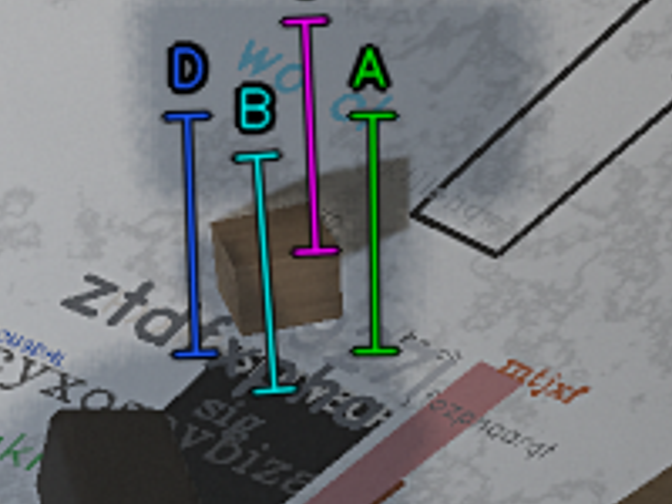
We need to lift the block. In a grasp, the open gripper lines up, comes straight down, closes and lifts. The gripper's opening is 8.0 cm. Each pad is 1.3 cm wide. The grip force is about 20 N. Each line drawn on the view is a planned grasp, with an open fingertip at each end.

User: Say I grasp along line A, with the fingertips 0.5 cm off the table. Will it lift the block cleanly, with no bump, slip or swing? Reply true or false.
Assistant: false
